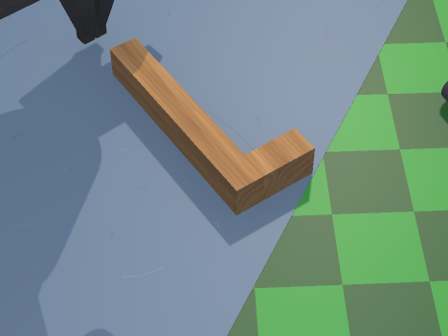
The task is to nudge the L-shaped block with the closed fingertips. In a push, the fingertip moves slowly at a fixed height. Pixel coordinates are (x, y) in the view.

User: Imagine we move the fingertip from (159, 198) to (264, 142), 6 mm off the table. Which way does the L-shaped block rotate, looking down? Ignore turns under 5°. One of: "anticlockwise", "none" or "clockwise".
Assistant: anticlockwise
